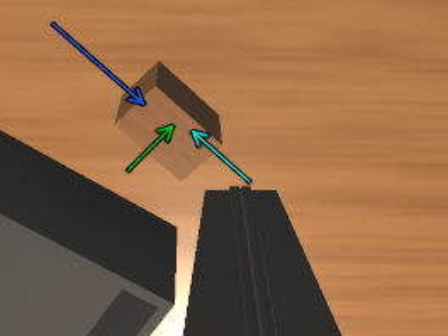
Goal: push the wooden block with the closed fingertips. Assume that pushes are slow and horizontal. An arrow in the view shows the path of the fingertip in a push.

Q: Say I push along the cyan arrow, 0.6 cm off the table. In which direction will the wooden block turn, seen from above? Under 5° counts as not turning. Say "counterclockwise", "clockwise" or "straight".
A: straight
